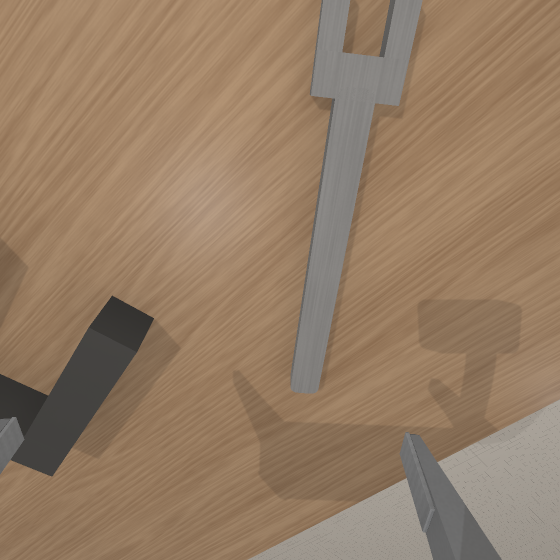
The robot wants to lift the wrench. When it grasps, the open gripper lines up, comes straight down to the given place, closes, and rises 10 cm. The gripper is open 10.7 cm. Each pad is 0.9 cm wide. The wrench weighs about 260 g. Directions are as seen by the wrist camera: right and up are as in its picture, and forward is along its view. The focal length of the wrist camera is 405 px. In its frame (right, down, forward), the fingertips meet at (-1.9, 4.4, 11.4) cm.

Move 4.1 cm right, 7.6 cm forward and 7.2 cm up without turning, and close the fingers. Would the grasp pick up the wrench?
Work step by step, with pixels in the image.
Open fingertips: (212, 214) and (439, 225)
Their height above the table: 0.4 cm
Way in: clear.
The fingers overlap it by 0.5 cm from their tips.
Width at the pads: 1.5 cm
Once gripped, the pads press on it head-on.
Weight: about 260 g
Center of mass: (332, 217), 0.2 cm horizontally from the middle of where it's gripped
The pads can hold that.
Answer: Yes.

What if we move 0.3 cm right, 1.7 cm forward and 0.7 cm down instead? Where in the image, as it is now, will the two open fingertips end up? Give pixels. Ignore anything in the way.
(65, 428) and (396, 441)

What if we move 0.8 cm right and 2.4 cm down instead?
(48, 512) and (429, 526)

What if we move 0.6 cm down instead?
(20, 450) and (402, 464)

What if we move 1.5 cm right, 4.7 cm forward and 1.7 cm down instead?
(134, 427) and (403, 438)

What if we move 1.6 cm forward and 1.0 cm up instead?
(52, 378) and (387, 391)

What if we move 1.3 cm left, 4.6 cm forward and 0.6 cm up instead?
(61, 368) and (334, 379)
